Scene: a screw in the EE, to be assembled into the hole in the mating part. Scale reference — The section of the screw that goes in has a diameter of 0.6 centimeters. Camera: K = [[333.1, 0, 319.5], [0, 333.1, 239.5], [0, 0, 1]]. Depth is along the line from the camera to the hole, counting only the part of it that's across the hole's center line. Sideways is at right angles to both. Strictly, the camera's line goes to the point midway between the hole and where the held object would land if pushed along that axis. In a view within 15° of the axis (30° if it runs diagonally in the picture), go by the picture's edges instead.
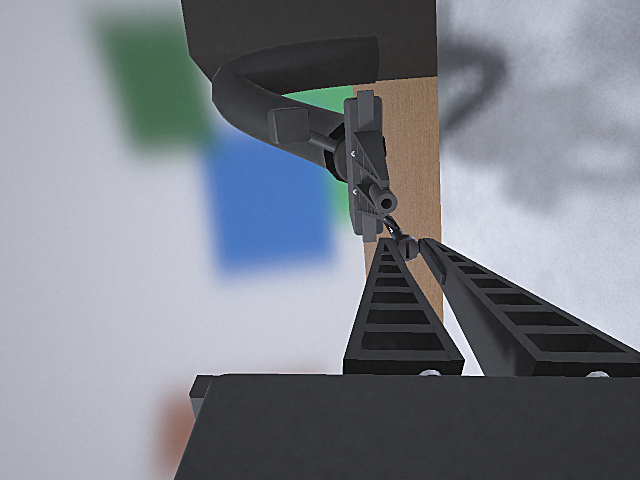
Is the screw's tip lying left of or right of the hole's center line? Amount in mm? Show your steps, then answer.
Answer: Tip at (388, 220), hole at (386, 203)
Gap along the axis ≈ 20.5 mm
Pushed straight in, it lands at (381, 208)
Its miss has a component of 6.8 px left
Scale that way ≈ 1.64 px/mm
Offset = 6.8 / 1.64 = 4.1 mm
Answer: Left, 4.1 mm
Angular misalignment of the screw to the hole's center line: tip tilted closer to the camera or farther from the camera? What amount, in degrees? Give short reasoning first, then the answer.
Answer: Tip at (388, 220)
30 mm back along its center line: (399, 238)
If it were straight, that would be at (399, 240)
The difference has a component of 1.8 px closer to the camera
At about 1.84 px/mm, that's 1.8 / 1.84 = 1.0 mm
Its tail end leans asin(1.0 / 30) = 2° that way, so its tip points farther from the camera
Answer: Farther, 2 deg
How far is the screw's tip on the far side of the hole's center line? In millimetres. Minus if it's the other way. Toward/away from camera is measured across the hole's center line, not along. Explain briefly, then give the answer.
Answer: Tip at (388, 220), hole at (386, 203)
Gap along the axis ≈ 20.5 mm
Pushed straight in, it lands at (381, 208)
Its miss has a component of 2.1 px farther from the camera
Scale that way ≈ 1.5 px/mm
Offset = 2.1 / 1.5 = 1.4 mm
Answer: 1.4
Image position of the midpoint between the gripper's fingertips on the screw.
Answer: (405, 242)
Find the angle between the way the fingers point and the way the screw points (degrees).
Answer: 4 deg
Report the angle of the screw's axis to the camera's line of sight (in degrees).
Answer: 21 deg
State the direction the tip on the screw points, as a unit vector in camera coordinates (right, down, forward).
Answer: [0.00, -0.36, 0.93]
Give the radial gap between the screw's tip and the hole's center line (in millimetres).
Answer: 4.4 mm
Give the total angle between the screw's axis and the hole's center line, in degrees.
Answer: 2 deg
